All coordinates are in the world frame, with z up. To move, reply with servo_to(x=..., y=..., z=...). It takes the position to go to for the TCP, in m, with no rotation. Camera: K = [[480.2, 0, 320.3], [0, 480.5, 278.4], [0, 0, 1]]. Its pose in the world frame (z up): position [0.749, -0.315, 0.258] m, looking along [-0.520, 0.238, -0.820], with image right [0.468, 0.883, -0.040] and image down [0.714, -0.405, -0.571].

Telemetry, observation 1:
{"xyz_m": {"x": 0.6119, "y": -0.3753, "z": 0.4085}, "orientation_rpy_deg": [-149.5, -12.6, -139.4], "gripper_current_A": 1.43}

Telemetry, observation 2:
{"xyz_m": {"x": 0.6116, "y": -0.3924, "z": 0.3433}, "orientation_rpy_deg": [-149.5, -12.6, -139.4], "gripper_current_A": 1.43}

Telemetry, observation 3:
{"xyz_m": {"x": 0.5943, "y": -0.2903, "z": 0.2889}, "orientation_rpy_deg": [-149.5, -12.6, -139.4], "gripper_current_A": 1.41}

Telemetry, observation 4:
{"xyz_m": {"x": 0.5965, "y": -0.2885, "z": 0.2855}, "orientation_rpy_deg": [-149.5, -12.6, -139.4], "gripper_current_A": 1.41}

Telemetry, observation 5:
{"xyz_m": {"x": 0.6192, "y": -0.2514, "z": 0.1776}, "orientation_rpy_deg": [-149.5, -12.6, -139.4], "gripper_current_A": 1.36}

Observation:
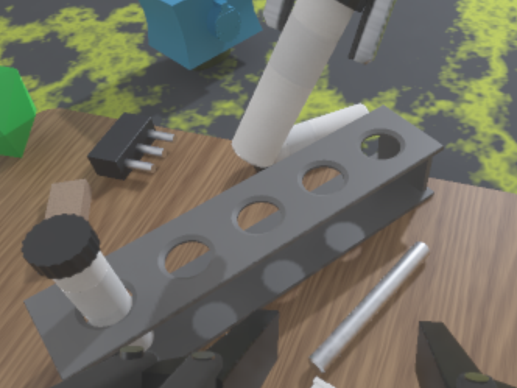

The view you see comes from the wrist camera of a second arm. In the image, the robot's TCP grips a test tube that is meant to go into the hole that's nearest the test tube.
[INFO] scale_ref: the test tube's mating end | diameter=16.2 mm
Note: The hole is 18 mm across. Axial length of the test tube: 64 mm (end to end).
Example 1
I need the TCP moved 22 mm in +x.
servo_to(x=0.6412, y=-0.2514, z=0.1776)
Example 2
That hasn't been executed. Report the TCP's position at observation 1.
{"x": 0.6119, "y": -0.3753, "z": 0.4085}
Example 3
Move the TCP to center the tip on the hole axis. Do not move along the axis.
servo_to(x=0.6220, y=-0.2544, z=0.1776)
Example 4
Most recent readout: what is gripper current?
1.36 A
